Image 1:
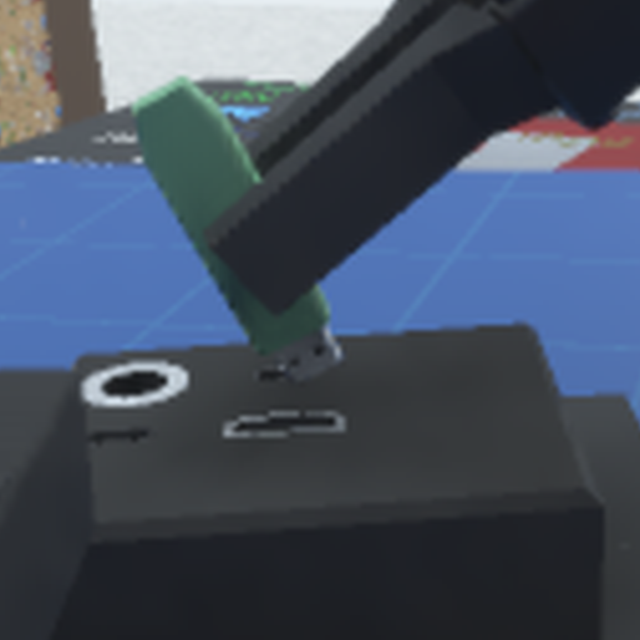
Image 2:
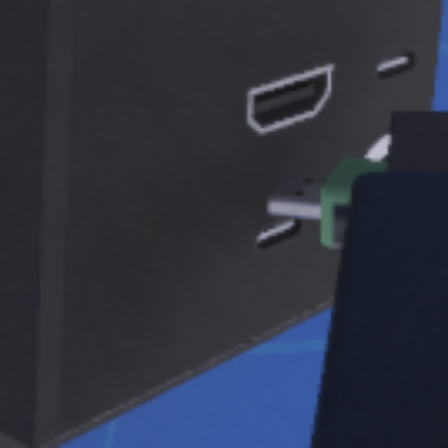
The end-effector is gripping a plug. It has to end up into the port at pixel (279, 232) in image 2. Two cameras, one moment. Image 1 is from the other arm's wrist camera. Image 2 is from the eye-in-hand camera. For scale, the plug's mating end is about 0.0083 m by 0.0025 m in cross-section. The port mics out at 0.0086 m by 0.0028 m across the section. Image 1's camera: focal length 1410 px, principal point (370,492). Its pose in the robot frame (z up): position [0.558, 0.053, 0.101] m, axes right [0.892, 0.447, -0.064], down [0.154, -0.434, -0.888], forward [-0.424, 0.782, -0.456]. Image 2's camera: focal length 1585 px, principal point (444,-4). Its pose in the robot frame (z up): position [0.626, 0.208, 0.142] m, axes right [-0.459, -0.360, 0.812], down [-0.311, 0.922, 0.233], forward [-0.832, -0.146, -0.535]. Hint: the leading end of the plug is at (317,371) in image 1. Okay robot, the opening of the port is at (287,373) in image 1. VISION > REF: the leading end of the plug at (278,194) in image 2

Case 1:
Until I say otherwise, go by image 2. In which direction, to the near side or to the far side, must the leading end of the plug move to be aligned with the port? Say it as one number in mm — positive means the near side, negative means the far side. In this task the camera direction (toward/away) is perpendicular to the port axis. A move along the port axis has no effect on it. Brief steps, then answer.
Image 2: leading end at (278,194), port at (279,232)
Image 1: leading end at (317,371), port at (287,373)
Let g be the gap along the axis, d the offset away from image 2's camera, and s the offset downward in image 2
s ≈ -4.3 mm
In image 2 it looks -2.0 mm out along the axis: 0.82 g + 0.58 d + 0.01 s = -2.0
In image 1 it looks 4.1 mm across the axis (right is positive): -0.84 d + 0.54 s = 4.1
Solving: g = 3.0 mm, d = -7.6 mm
Answer: -7.6
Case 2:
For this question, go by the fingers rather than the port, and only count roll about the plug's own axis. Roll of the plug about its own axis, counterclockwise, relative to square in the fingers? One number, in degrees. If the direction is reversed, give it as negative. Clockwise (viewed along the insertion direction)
-7
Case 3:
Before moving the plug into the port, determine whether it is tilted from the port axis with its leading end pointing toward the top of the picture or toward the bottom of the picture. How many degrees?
Down, 15°
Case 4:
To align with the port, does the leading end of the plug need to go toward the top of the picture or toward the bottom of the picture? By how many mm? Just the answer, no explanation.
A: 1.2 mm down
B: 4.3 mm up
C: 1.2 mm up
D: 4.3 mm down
D
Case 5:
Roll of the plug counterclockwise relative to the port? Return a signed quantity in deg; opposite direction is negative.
3
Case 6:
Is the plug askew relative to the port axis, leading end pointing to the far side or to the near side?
Near side
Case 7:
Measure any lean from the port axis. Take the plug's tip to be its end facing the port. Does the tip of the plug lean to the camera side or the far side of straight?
It leans to the camera side, by 18°.
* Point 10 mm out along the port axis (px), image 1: (281,307)
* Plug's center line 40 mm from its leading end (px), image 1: (171,114)
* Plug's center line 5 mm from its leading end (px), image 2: (317,198)
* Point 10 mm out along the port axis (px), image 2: (341,258)
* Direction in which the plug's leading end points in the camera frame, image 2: [-0.97, -0.08, 0.21]
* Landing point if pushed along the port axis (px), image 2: (259,186)
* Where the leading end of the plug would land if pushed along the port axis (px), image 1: (319,391)
